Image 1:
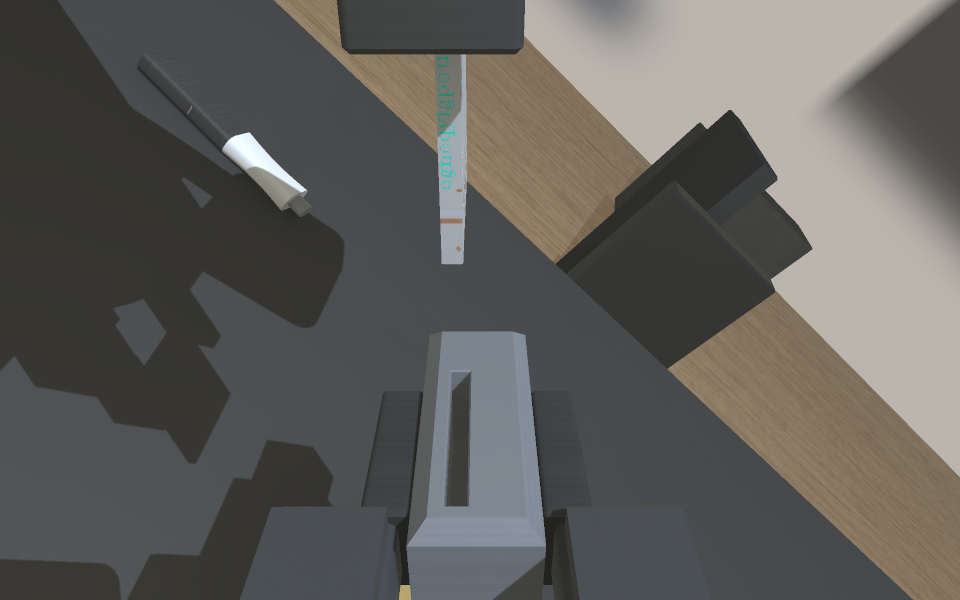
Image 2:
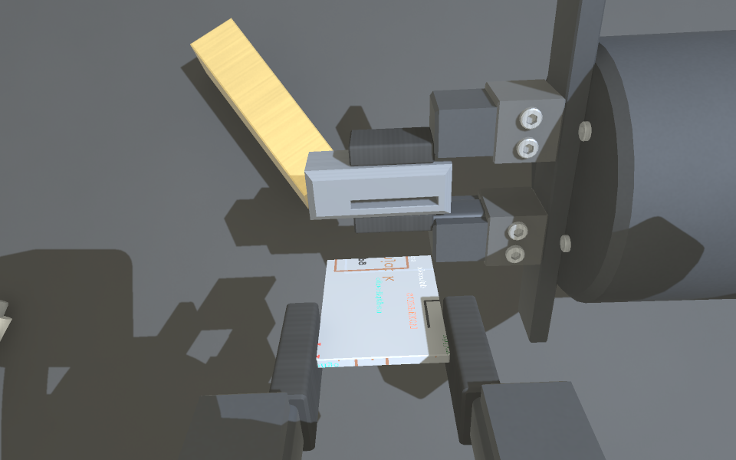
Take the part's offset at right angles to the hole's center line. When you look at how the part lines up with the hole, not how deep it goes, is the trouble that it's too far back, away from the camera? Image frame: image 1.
Yes
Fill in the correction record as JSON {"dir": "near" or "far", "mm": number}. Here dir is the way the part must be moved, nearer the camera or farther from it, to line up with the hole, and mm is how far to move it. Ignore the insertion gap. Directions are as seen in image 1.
{"dir": "near", "mm": 5}
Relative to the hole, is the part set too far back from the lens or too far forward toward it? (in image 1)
Too far back from the lens, 5 mm.
